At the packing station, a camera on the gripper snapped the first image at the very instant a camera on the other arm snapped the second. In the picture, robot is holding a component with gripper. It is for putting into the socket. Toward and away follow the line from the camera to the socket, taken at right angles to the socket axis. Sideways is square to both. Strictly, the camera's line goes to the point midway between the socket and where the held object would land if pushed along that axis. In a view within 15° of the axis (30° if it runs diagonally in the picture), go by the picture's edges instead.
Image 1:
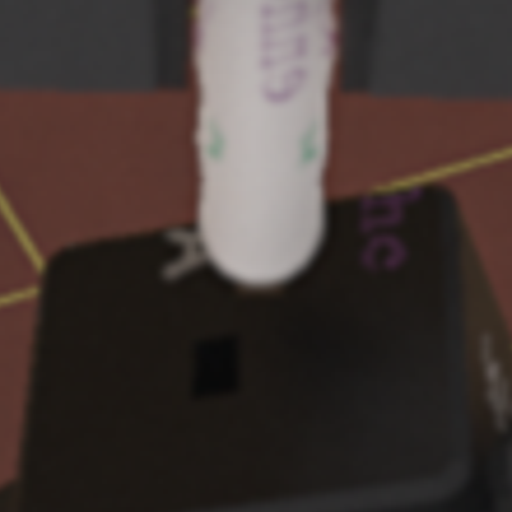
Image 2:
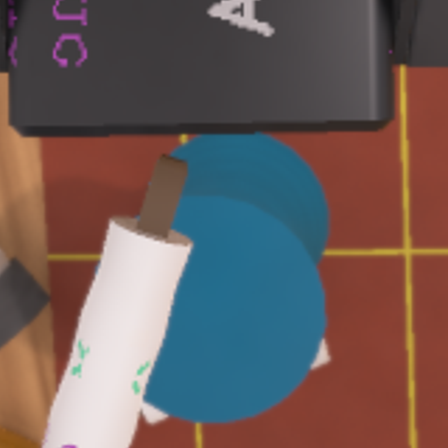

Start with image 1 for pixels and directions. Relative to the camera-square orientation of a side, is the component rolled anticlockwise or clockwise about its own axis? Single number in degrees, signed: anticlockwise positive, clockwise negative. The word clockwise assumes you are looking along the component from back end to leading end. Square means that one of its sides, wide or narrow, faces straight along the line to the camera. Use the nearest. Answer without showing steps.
0
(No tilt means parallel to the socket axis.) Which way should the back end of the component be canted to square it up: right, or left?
It should be canted left.
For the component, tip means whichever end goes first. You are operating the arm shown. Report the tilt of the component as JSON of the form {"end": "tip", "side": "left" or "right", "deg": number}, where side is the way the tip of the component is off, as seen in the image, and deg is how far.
{"end": "tip", "side": "left", "deg": 15}
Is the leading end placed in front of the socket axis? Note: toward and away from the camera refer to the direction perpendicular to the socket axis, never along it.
No
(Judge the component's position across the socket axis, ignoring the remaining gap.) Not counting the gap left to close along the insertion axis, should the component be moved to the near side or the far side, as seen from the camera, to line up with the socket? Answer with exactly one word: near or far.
near
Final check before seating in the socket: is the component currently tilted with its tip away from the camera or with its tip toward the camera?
It is tilted with its tip 11° away from the camera.
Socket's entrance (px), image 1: [216, 366]
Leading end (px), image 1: [259, 270]
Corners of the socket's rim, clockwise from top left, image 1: [194, 340], [240, 333], [238, 392], [190, 400]
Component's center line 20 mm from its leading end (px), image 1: [263, 114]
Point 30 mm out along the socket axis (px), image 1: [70, 130]
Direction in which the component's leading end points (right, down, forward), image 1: [-0.07, 0.65, 0.75]
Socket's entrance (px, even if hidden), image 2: [219, 122]
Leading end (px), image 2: [174, 158]
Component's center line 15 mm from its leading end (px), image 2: [130, 299]
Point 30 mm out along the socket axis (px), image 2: [223, 424]
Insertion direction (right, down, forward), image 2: [-0.02, -1.00, 0.01]
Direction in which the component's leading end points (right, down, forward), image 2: [0.30, -0.95, 0.07]
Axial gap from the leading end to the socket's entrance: 4.2 mm
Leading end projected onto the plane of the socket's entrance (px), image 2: [173, 118]
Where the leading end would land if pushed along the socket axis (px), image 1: [275, 300]
